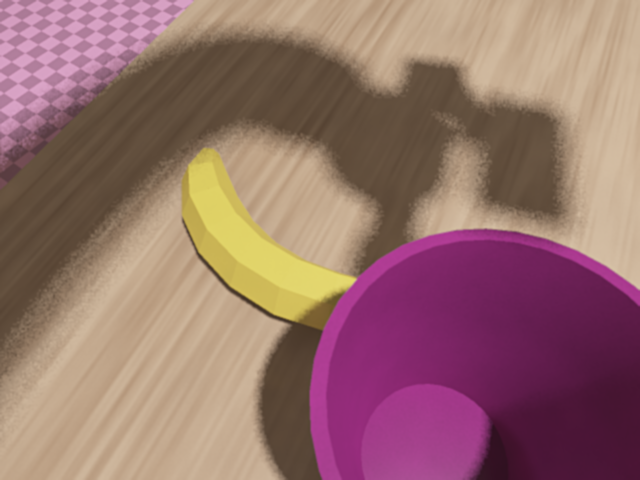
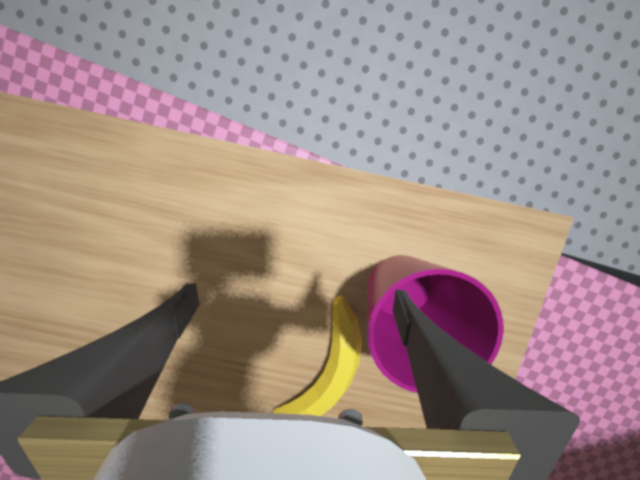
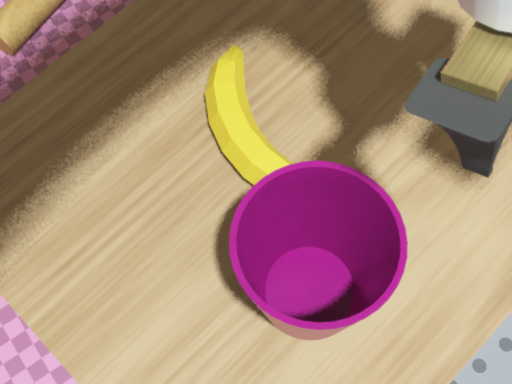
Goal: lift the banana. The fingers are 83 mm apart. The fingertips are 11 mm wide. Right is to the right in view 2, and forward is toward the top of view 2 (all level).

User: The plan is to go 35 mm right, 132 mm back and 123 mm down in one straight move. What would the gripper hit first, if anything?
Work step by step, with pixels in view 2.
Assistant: Path of the gripper's tip: [295, 296] to [349, 388]
Height above the table: 157 mm to 34 mm
After 102 mm, a finger hits the cup at [397, 380].
Answer: The cup
